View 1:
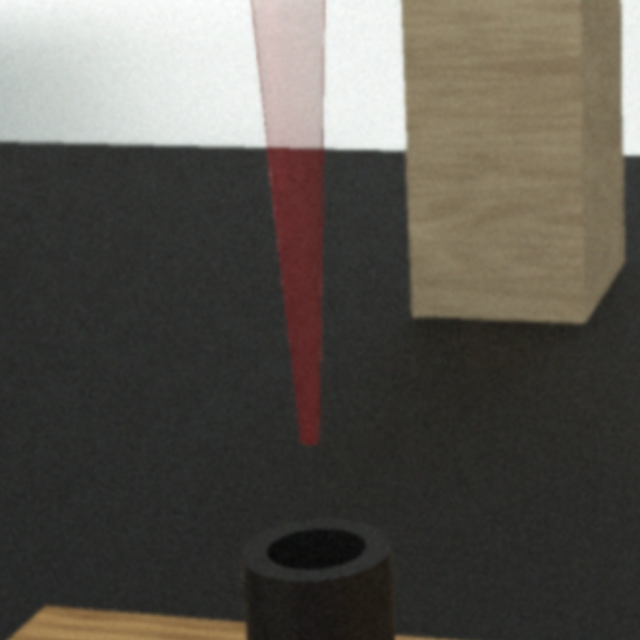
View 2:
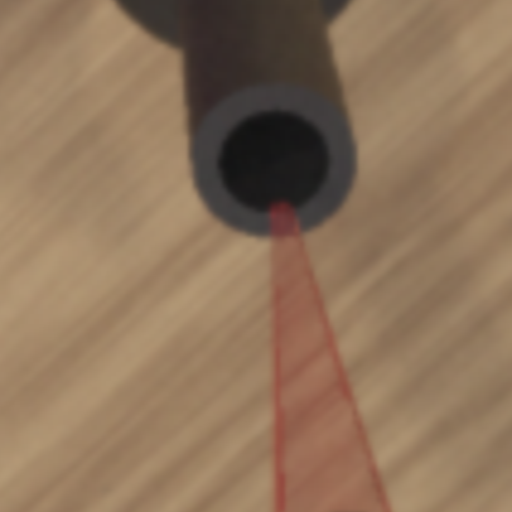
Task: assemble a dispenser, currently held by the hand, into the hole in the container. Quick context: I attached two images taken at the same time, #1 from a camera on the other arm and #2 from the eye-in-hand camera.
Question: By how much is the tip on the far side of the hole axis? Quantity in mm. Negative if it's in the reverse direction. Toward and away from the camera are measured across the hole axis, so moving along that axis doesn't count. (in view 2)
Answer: -0.1

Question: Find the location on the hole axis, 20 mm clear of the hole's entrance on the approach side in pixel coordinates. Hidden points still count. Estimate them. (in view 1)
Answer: (305, 340)

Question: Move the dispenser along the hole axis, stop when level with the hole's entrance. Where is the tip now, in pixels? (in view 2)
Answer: (273, 160)

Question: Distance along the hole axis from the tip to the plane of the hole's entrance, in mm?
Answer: 10.4 mm

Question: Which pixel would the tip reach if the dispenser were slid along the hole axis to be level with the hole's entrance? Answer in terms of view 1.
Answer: (315, 549)

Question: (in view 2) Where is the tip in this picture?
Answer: (282, 212)

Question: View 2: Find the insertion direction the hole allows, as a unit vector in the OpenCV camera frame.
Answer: [0.00, -0.30, 0.95]

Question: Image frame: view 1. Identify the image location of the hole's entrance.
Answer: (316, 548)

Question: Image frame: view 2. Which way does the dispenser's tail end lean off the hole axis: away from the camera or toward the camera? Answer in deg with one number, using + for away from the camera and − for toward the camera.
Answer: 0

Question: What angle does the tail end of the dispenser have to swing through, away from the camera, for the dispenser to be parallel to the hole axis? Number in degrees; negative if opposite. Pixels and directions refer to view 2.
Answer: 0

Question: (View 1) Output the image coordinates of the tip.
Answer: (310, 441)

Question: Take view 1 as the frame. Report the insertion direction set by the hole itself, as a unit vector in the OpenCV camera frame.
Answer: [0.02, 0.97, 0.22]

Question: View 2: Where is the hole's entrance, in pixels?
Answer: (274, 162)

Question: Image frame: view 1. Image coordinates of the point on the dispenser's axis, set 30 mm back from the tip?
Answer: (293, 114)

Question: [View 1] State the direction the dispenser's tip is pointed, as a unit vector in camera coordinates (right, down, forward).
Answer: [0.02, 0.97, 0.22]

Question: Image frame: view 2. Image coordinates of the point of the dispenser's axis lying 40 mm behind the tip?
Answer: (324, 468)

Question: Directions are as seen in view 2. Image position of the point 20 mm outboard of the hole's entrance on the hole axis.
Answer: (291, 265)

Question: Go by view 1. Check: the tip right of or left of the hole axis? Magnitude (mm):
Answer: Left, 0.1 mm

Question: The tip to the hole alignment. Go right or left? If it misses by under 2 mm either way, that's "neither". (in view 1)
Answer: neither
